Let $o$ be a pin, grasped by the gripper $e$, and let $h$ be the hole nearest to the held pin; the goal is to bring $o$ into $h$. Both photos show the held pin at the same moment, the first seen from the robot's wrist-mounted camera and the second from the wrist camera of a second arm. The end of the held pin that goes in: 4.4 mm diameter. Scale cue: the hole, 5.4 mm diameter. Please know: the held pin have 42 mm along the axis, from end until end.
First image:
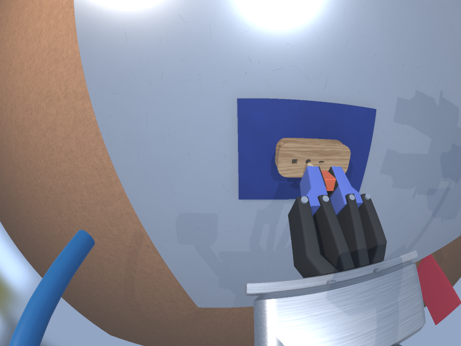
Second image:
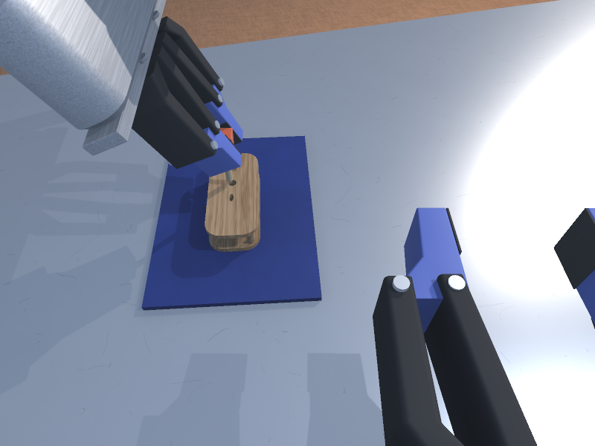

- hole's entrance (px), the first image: (308, 162)
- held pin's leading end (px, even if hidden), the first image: (309, 164)
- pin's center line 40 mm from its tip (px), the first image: (328, 184)
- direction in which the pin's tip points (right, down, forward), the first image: [0.00, -0.39, 0.92]
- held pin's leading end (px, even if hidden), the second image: (229, 179)
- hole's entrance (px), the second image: (232, 182)
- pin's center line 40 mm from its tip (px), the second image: (223, 136)
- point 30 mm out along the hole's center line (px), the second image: (225, 149)
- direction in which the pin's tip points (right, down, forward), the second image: [-0.05, 0.56, 0.83]
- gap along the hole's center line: 2.9 mm
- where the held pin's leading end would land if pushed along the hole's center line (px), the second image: (230, 182)
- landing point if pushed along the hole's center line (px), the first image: (308, 163)
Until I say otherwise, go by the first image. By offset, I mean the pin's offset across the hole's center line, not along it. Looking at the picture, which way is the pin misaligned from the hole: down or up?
Down
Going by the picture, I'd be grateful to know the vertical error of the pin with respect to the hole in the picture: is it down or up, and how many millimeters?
Down, 1.3 mm
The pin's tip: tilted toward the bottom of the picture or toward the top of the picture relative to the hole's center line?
down
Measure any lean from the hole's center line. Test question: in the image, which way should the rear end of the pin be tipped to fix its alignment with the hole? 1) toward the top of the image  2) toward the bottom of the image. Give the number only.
2
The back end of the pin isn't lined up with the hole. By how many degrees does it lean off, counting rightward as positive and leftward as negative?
+4°
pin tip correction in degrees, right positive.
4
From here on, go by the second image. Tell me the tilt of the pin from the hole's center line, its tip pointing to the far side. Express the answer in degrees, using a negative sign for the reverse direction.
4
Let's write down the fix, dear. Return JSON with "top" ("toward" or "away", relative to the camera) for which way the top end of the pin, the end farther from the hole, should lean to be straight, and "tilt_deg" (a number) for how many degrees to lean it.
{"top": "away", "tilt_deg": 4}
